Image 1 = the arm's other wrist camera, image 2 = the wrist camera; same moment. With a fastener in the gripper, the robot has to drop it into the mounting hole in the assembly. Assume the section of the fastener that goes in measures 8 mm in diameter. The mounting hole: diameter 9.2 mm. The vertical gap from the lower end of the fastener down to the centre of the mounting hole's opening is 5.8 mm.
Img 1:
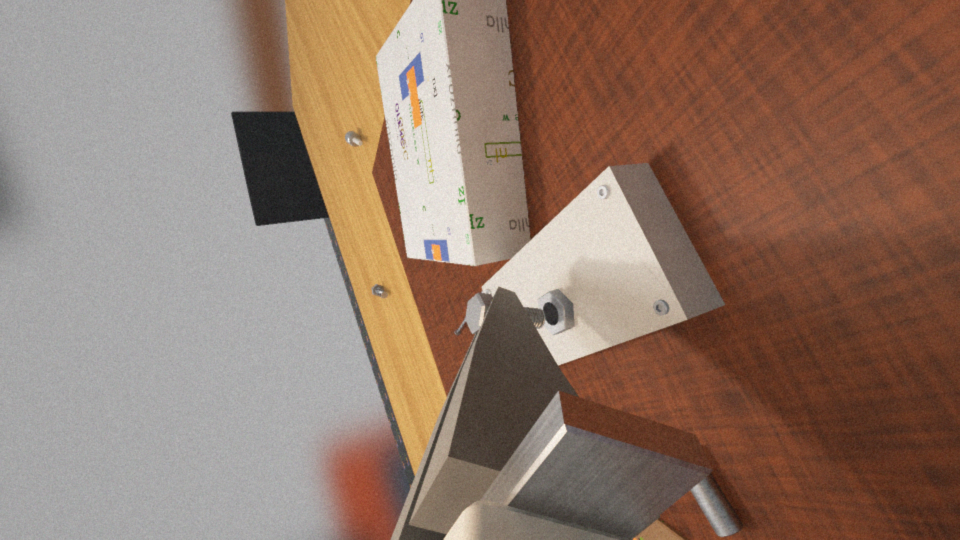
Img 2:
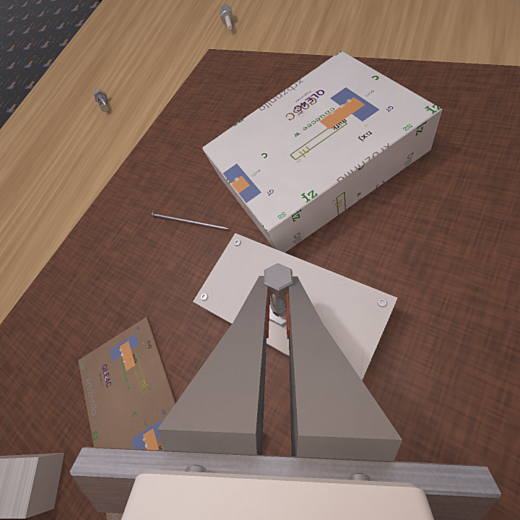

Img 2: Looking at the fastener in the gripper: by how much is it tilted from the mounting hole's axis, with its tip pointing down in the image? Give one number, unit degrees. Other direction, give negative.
12

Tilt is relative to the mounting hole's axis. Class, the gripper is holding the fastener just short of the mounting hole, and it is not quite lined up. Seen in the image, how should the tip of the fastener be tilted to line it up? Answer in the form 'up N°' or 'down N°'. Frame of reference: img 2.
up 12°

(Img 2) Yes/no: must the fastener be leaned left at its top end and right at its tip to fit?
yes

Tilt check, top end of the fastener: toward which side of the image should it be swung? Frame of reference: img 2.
Left

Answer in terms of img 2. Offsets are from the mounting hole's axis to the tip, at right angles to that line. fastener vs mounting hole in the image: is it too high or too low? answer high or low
low

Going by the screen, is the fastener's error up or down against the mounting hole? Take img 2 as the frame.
The error is down on the screen.
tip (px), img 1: (539,318)
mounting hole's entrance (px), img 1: (550,313)
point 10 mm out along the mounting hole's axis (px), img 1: (529,320)
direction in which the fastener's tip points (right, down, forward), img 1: [0.89, 0.11, 0.44]
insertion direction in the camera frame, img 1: [0.87, -0.19, 0.46]
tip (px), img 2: (278,306)
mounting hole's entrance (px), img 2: (280,308)
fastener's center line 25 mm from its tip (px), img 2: (278,279)
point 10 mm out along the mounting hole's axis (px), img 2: (276,302)
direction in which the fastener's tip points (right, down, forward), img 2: [0.04, 0.60, 0.80]
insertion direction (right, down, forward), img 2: [0.28, 0.41, 0.87]
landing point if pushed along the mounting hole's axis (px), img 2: (280,309)
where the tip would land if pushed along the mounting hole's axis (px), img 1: (551,315)
